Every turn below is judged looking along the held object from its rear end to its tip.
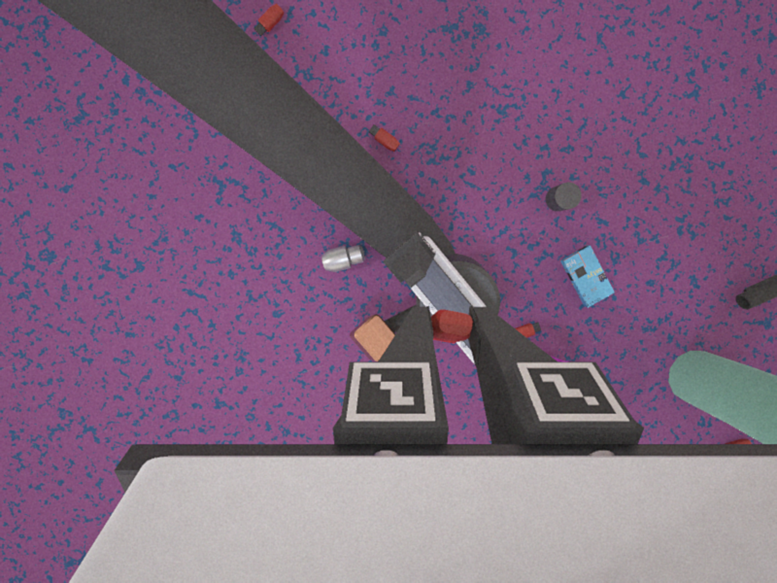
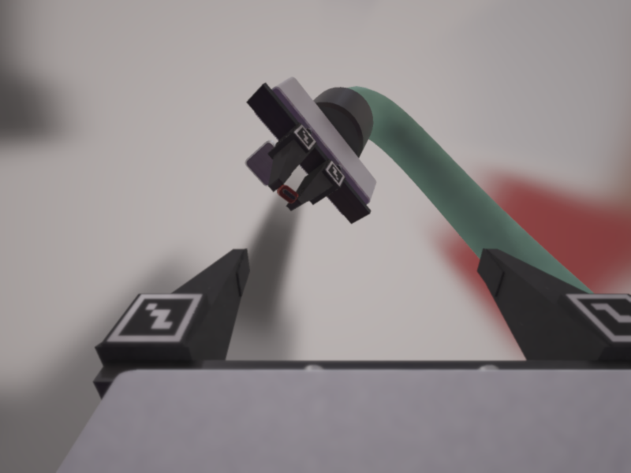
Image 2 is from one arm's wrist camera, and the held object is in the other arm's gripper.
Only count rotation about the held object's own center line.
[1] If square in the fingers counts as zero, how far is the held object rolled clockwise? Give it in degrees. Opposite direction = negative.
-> 10.5
